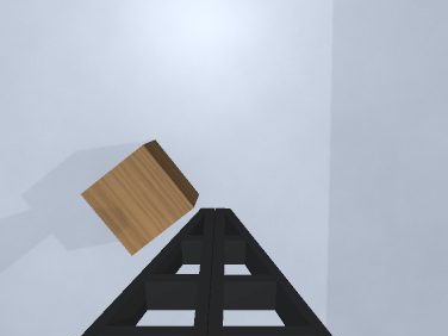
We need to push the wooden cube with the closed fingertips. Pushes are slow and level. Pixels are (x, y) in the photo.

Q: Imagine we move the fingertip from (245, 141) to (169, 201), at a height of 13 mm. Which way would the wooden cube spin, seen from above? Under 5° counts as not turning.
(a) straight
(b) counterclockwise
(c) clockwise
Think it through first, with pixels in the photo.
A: In the photo, it goes mostly left.
The center of mass is at (144, 194).
The push's line passes below the center of mass.
Pushing left, below the center of mass, turns it clockwise.
Answer: c
